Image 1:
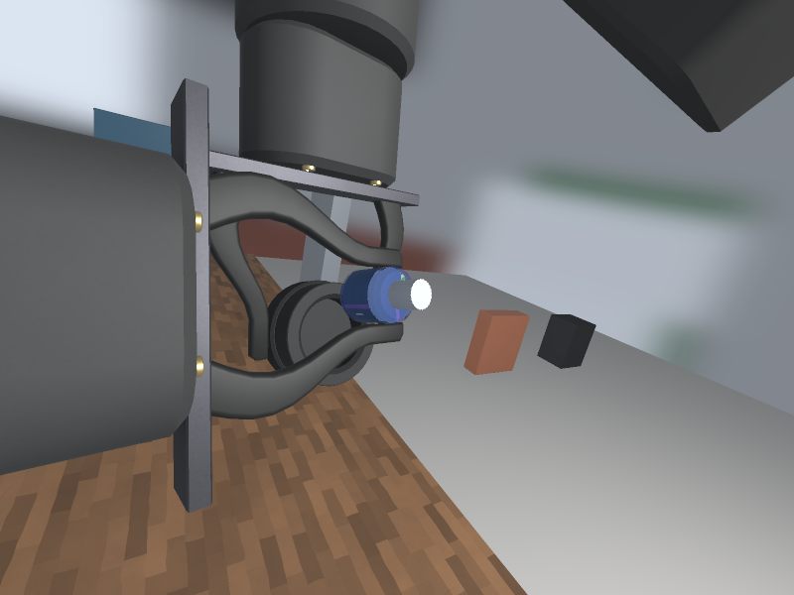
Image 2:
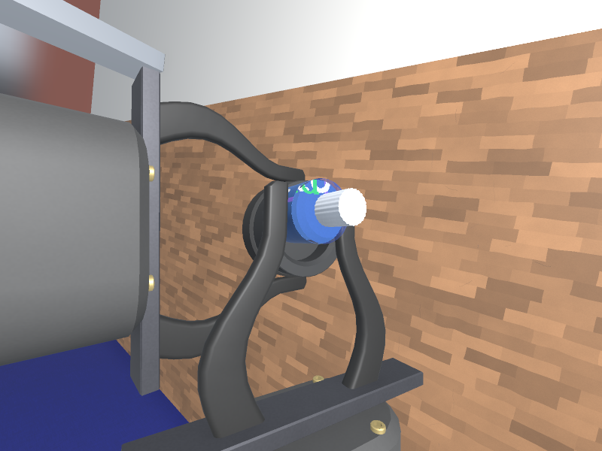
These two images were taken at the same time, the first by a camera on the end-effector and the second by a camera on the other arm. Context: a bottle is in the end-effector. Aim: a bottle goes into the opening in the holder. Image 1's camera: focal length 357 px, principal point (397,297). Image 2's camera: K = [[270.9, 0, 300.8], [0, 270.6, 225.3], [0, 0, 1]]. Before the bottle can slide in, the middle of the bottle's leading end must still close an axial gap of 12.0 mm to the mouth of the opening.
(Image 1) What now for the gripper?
Shift the bottle 17.2 mm down in the image. Then slide it straight in.

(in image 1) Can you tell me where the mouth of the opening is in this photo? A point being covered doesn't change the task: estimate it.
(335,333)

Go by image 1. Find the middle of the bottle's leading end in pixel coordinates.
(359,295)

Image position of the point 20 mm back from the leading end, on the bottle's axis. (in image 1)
(389,295)

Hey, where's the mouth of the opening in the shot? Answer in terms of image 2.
(308,228)

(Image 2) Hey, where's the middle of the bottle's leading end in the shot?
(290,215)

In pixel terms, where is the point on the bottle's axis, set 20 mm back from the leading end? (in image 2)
(319,211)

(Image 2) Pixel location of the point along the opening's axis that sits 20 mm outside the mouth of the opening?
(334,227)

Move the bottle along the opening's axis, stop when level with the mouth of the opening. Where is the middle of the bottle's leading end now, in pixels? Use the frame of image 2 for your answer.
(277,217)

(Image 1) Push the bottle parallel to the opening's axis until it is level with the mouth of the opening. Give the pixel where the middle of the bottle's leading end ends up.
(343,296)
